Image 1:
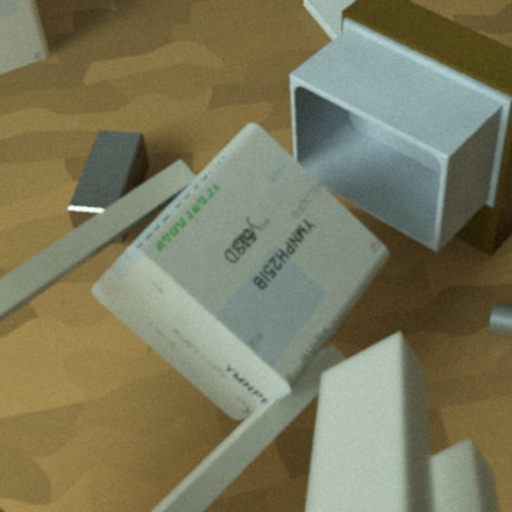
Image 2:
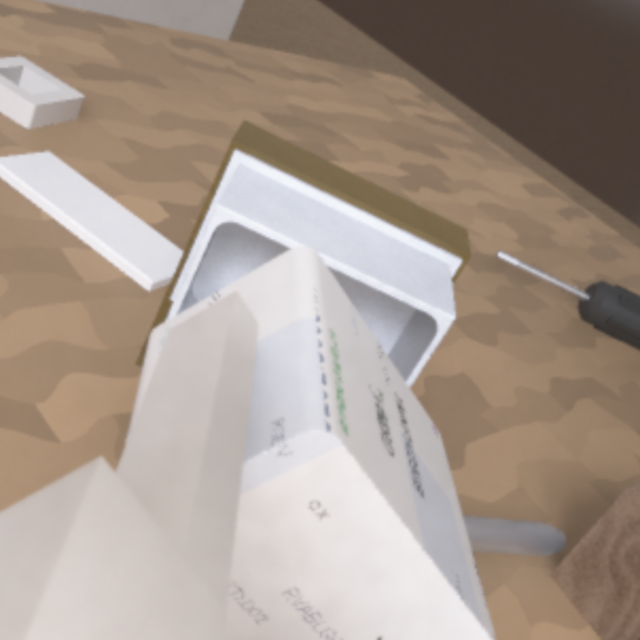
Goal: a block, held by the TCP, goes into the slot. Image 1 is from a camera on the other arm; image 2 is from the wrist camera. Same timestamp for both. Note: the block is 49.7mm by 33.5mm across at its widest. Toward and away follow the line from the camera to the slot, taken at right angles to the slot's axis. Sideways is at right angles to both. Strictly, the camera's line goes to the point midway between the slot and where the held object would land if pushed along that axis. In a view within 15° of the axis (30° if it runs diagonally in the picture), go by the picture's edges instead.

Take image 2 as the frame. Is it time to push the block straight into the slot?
No. Tilt the block's tail end 8.2 degrees left, pivoting on its leading end. Twist it 33.3 degrees counterclockwise, as seen from its tail end. Move the block 2.7 mm left and 6.8 mm away from the camera. Then guide it straight in.
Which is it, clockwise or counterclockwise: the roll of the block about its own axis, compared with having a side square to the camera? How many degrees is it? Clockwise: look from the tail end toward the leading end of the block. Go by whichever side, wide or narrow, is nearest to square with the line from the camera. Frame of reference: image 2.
29.2 degrees counterclockwise
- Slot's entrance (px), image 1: (364, 165)
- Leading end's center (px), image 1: (294, 213)
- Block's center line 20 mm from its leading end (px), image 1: (253, 261)
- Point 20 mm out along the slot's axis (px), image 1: (321, 204)
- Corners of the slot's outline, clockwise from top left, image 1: (293, 81), (442, 159), (433, 247), (297, 170)
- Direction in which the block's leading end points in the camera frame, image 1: [0.48, -0.66, 0.58]
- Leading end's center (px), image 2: (301, 391)
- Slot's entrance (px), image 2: (298, 335)
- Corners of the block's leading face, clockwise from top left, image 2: (141, 335), (308, 238), (446, 442), (295, 515)
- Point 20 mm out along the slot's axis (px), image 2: (287, 384)
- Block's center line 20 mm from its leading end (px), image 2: (305, 463)
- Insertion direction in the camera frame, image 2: [0.12, -0.50, 0.86]
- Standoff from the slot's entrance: 32.0 mm
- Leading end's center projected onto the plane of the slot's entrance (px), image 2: (316, 310)
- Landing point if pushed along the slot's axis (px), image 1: (367, 148)
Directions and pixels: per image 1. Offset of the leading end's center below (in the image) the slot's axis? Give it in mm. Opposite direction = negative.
-3.1
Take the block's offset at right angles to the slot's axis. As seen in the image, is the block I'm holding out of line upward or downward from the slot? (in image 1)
upward
